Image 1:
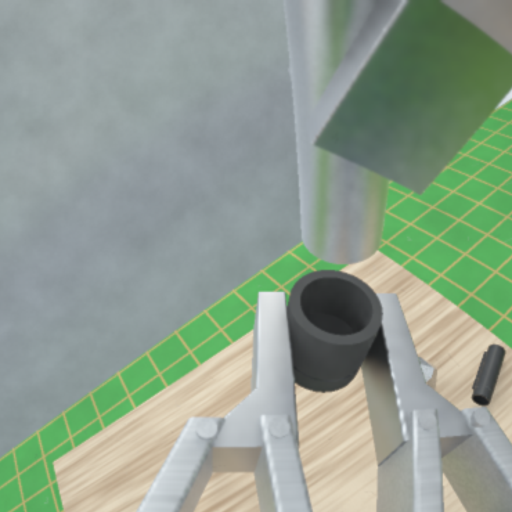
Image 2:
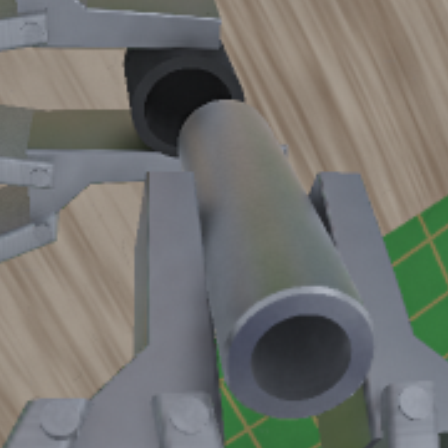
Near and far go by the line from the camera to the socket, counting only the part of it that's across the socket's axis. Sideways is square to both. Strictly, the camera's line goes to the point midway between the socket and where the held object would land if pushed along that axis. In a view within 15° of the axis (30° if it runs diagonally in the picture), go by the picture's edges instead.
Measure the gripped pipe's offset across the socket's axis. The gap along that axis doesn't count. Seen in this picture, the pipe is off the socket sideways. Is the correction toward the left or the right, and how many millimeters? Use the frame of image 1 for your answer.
Toward the right, 3.7 mm
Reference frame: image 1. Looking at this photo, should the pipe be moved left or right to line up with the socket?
It should be moved right.
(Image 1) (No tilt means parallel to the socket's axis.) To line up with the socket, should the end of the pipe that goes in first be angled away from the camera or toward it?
toward
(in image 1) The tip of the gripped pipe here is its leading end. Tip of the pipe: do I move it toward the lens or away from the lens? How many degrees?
Toward the lens, 7°
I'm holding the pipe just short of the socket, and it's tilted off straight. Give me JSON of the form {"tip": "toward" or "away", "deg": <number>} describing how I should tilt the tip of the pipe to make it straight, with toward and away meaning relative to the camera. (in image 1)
{"tip": "toward", "deg": 7}
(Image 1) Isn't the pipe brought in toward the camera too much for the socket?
No
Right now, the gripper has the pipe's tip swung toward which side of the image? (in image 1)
Right
